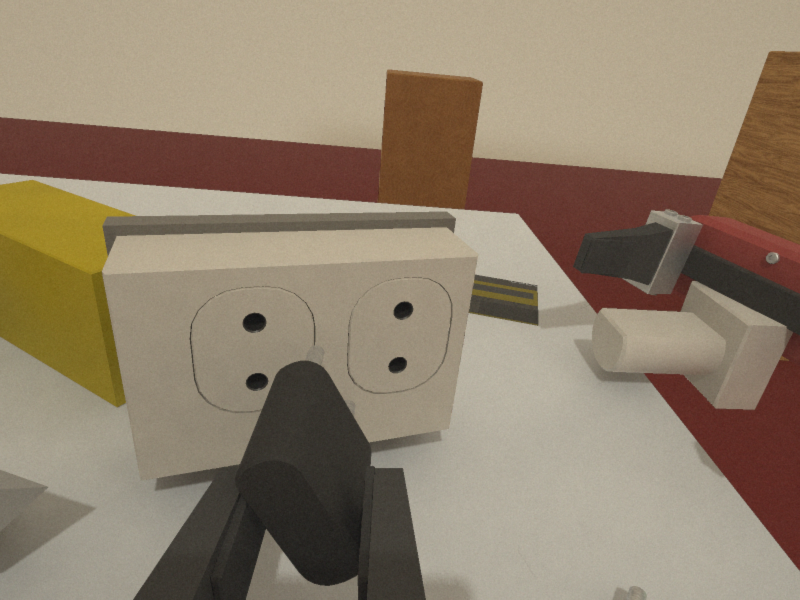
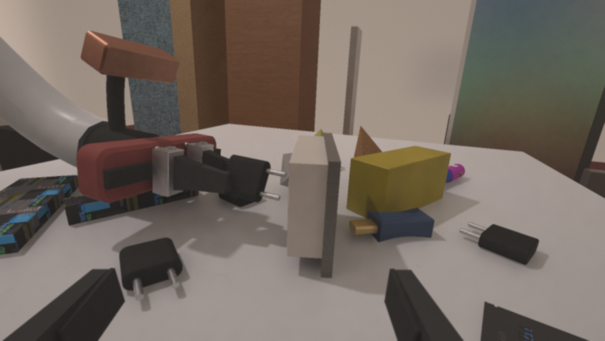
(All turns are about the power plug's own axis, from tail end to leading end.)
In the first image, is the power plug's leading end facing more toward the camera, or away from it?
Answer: Away
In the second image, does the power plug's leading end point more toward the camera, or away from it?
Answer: Toward
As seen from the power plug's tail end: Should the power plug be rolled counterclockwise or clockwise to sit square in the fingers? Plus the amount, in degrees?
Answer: 25 degrees clockwise
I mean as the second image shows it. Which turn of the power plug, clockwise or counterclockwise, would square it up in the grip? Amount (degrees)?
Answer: 25 degrees counterclockwise
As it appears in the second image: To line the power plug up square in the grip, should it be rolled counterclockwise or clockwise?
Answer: Counterclockwise
